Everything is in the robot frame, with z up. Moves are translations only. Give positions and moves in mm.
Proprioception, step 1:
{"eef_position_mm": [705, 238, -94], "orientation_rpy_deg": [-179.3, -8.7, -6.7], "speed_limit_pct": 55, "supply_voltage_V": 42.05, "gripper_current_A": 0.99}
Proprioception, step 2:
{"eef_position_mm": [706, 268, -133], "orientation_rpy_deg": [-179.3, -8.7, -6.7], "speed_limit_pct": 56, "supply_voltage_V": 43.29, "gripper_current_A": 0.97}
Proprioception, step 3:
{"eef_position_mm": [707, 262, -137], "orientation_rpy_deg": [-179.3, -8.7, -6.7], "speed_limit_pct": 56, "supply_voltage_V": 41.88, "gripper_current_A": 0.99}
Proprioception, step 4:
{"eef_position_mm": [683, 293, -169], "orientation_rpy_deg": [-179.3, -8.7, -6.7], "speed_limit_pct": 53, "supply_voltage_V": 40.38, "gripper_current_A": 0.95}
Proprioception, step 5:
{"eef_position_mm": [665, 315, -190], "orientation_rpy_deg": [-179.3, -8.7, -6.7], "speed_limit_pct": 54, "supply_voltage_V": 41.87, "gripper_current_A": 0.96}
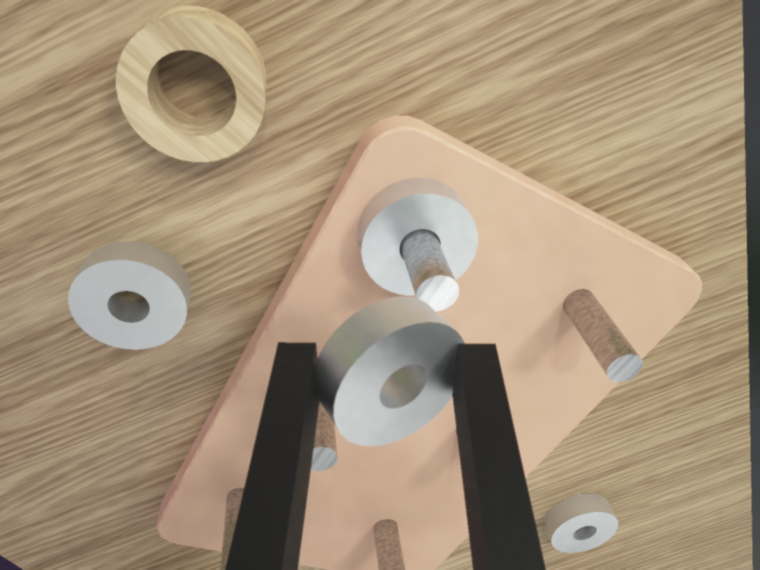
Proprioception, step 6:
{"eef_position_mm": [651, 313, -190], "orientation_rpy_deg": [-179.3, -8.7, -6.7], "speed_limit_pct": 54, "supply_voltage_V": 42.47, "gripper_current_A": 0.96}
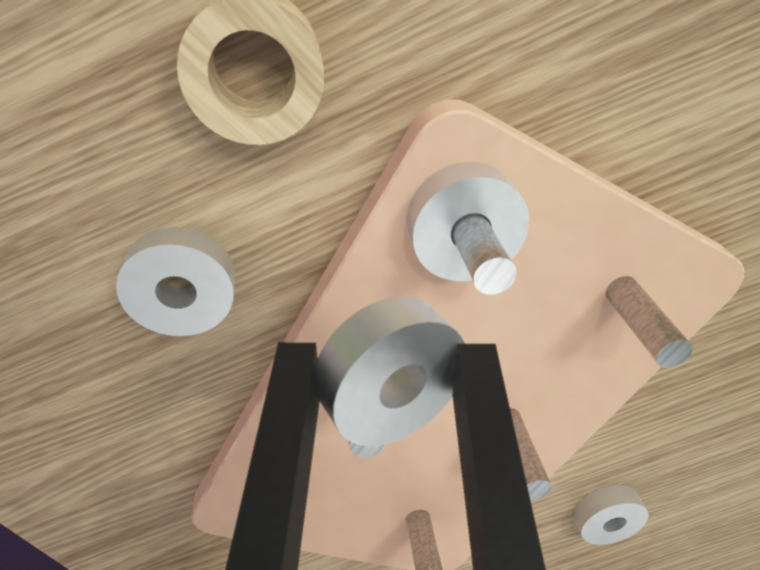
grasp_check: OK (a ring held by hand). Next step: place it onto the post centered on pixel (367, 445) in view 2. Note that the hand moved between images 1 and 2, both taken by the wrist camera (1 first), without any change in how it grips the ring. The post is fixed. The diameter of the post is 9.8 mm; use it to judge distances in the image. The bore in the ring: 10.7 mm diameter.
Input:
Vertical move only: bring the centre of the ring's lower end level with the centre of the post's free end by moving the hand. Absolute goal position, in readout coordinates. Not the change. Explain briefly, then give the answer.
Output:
Now at [651, 313, -190]
Move by [0, 0, -15]
x: 651 + 0 = 651
y: 313 + 0 = 313
z: -190 - 15 = -205
So: [651, 313, -205]

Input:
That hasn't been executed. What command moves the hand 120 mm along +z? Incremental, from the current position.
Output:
[0, 0, 120]

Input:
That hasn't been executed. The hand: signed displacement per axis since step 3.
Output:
[-56, 51, -53]

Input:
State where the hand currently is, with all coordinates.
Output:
[651, 313, -190]
